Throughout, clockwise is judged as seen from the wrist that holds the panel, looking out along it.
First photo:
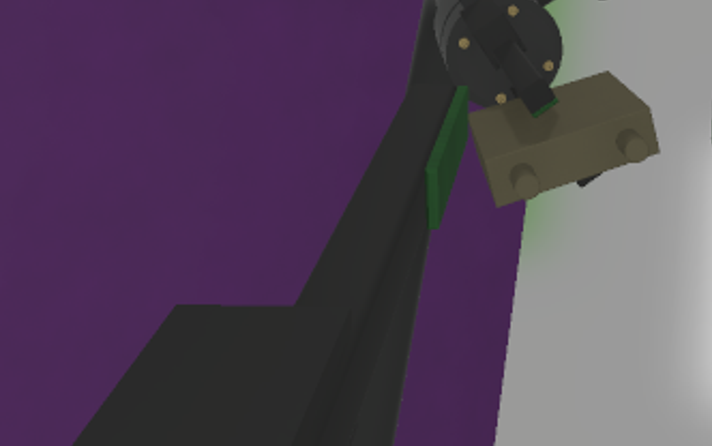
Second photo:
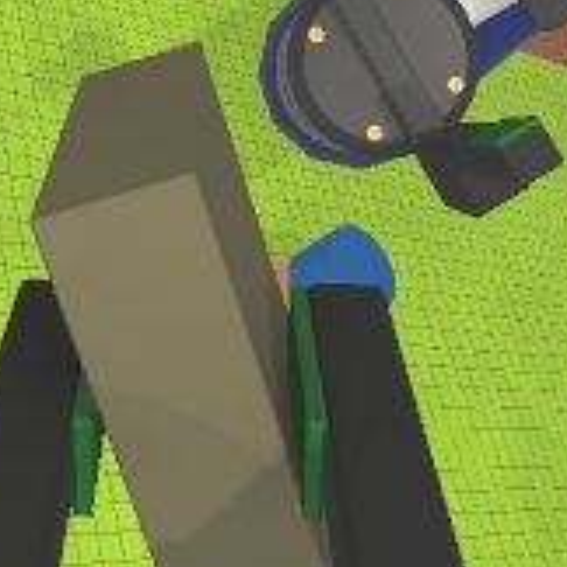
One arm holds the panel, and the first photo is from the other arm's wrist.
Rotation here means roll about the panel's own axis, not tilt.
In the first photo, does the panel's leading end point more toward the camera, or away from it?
Toward
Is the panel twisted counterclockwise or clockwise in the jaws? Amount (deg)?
Counterclockwise, 18°
